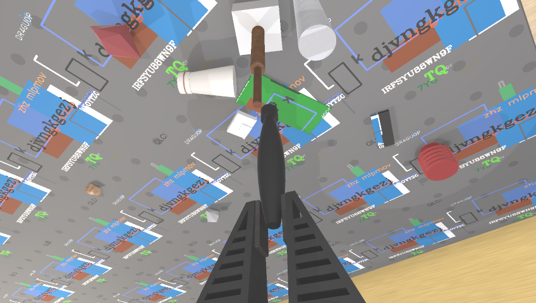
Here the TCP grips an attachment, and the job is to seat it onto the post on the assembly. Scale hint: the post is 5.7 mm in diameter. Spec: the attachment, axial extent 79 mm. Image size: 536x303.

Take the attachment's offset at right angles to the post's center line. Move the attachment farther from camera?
Yes

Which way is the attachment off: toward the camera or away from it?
Toward the camera, 3.7 mm.

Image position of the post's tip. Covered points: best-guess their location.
(257, 104)

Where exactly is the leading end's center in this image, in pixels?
(269, 110)

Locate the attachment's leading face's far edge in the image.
(269, 117)

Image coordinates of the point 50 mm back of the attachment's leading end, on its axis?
(271, 173)

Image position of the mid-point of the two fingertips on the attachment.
(273, 202)

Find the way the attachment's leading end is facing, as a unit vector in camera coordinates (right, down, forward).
[-0.02, -0.72, 0.70]

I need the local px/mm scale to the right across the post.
1.6

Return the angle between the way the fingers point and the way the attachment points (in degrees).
0.4°

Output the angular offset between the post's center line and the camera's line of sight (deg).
36.6°

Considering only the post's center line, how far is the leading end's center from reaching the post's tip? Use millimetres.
11.0 mm

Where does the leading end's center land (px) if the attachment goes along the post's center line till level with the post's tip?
(268, 99)

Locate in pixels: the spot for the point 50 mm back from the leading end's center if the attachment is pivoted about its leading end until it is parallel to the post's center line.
(271, 173)

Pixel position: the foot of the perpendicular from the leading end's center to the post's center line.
(257, 115)
